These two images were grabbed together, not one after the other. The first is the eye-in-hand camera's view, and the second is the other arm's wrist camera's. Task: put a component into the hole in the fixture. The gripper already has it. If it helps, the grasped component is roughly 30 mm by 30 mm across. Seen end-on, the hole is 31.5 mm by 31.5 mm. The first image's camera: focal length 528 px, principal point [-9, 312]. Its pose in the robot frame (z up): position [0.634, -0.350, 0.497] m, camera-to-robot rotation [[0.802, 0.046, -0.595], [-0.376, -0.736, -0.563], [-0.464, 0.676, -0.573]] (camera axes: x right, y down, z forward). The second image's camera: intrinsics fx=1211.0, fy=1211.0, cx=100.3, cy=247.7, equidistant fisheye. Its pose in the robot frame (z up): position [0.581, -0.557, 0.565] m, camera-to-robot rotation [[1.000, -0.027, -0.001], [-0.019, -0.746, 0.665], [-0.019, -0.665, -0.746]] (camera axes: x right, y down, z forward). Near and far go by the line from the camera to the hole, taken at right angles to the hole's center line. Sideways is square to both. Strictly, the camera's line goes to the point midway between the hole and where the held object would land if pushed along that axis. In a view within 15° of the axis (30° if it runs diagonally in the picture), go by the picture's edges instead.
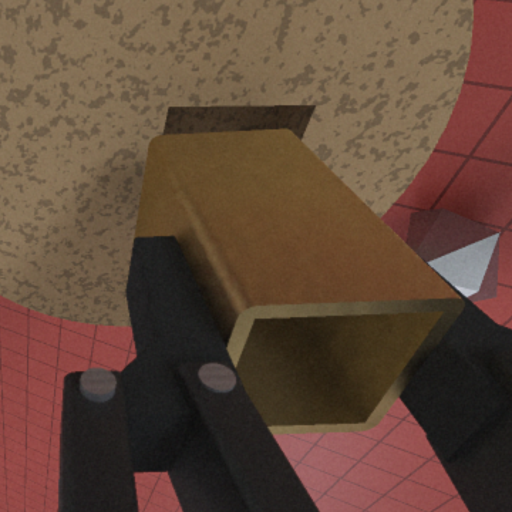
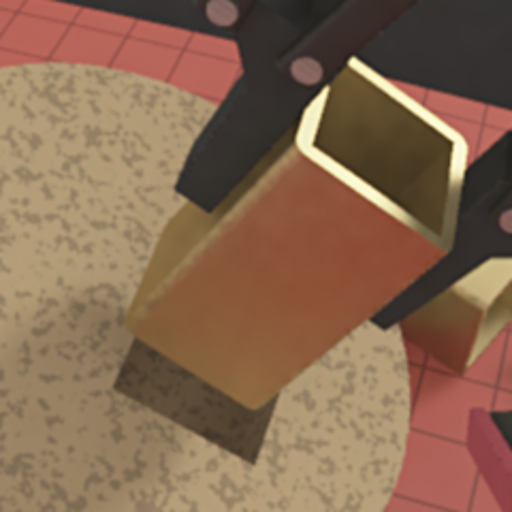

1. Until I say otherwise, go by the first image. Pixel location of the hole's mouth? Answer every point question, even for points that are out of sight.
[222, 167]
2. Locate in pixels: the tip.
[206, 195]
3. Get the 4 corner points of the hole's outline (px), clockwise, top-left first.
[168, 106], [316, 105], [267, 219], [145, 218]
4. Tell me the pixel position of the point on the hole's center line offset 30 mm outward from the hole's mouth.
[252, 249]
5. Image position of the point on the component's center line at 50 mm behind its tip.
[304, 357]
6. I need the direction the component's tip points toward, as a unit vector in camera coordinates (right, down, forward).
[0.00, -0.67, 0.74]
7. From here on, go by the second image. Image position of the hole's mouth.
[209, 364]
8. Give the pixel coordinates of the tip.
[211, 314]
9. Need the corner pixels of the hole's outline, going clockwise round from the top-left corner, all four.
[165, 267], [297, 342], [254, 466], [111, 387]
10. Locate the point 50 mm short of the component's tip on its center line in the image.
[373, 157]
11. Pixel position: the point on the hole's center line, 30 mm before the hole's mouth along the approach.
[280, 289]
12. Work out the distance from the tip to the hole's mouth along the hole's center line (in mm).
12.9 mm
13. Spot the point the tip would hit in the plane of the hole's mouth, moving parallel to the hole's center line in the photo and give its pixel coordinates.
[183, 345]
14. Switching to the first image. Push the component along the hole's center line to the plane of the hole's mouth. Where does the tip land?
[196, 164]
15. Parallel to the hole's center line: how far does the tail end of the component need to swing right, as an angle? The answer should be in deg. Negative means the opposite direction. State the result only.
-7
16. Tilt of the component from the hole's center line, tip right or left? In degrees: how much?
Left, 7°
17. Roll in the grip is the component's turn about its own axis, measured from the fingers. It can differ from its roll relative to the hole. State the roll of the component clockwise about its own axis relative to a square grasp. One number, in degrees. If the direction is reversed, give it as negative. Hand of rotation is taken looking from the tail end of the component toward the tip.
0
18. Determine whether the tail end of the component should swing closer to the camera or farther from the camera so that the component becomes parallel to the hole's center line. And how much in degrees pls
Farther, 3°
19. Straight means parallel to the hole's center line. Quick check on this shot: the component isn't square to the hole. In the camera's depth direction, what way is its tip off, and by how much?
Away from the camera, 3°
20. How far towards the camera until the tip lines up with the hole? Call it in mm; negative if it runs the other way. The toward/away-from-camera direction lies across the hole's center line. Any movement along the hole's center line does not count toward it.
-3.9
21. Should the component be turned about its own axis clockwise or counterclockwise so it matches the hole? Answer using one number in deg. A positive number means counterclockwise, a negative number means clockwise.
0
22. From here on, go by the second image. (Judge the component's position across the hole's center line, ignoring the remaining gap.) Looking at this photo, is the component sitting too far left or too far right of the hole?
It's sitting too far left.
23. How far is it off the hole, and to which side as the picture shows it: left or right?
6.3 mm to the left
